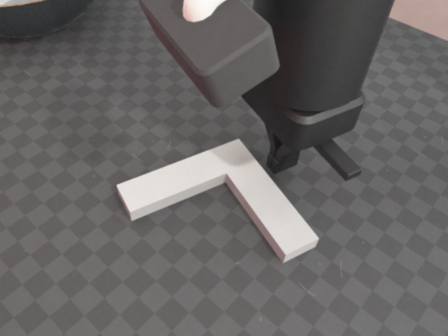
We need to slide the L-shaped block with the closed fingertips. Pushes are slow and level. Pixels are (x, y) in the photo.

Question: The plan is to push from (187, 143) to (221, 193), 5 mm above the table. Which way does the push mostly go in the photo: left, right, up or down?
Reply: down

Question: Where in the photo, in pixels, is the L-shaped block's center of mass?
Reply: (221, 190)

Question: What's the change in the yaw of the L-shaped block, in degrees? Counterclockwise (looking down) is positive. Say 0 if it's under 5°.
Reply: 0
